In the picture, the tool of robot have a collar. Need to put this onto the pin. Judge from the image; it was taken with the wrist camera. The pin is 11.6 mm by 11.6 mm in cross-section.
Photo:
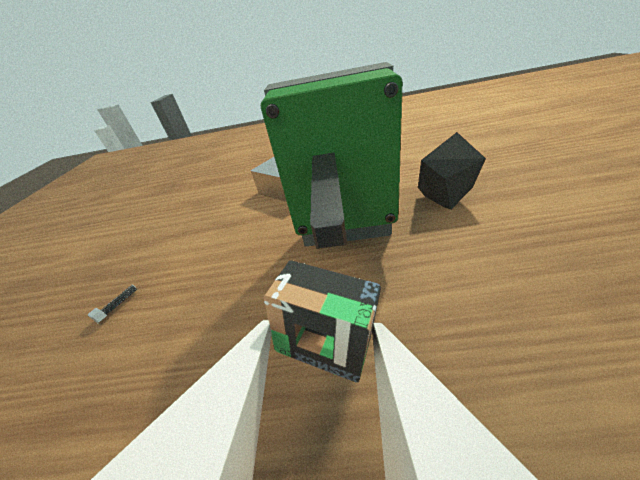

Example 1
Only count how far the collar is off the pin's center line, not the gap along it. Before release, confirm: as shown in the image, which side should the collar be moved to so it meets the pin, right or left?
Right
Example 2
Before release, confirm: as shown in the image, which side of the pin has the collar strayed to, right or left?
Left
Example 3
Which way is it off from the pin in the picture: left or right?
Left
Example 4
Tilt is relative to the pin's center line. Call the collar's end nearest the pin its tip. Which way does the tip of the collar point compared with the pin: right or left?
Right
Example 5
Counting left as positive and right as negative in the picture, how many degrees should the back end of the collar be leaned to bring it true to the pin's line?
-22°
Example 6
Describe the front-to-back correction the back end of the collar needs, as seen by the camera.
Leaning away from the camera
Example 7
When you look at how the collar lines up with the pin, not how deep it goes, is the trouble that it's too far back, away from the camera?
Yes
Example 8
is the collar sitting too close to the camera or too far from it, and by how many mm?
too far from the camera, 16.5 mm
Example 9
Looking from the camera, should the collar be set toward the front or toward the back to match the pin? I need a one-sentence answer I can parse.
It should be set toward the front.
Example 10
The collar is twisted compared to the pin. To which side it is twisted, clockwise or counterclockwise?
Clockwise
